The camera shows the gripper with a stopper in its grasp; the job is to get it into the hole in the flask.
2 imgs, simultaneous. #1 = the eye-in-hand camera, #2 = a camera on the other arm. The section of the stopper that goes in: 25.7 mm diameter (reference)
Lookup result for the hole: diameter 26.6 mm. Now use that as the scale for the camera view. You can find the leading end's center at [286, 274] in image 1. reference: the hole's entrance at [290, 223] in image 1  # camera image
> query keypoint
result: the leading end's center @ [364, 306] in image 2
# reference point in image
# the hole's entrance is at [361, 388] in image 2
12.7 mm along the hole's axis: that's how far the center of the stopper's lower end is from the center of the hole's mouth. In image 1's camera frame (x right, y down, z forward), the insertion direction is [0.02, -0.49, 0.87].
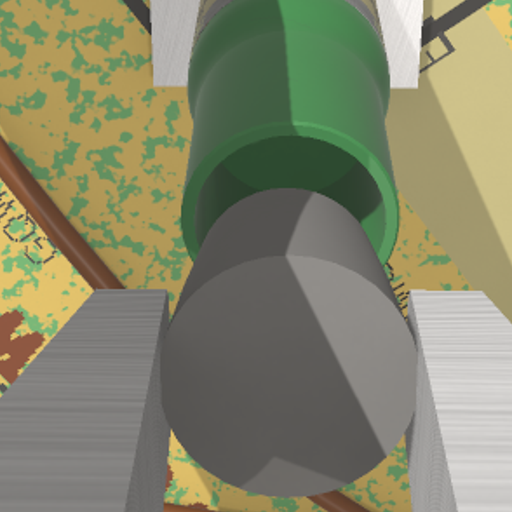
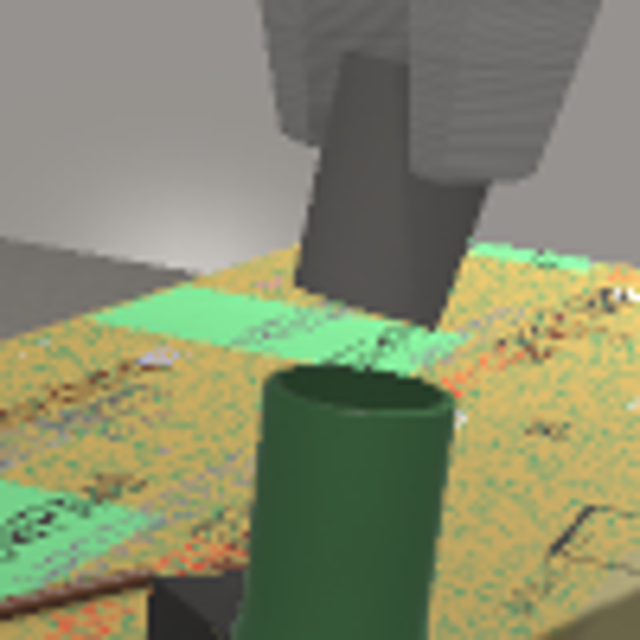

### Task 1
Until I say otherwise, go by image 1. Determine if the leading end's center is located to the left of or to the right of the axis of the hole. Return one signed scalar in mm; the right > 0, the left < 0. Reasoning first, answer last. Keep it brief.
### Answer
Leading end at [286, 274], hole at [290, 223]
Gap along the axis ≈ 12.7 mm
Pushed straight in, it lands at [286, 228]
Its miss has a component of 3.6 px to the left
Scale that way ≈ 7.21 px/mm
Offset = 3.6 / 7.21 = 0.5 mm
=> -0.5
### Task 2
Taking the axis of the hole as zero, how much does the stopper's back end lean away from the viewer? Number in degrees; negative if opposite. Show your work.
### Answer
If it were straight, the stopper would be seen about 30° from end-on
It's seen about 18° from end-on
Its back end leans 30 - 18 = 12° toward the viewer, so its leading end points away from the viewer
=> -12
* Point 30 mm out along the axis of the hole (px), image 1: [291, 342]
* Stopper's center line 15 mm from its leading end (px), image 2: [393, 209]
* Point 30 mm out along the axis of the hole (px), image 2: [384, 192]
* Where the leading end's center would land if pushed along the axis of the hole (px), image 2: [355, 387]
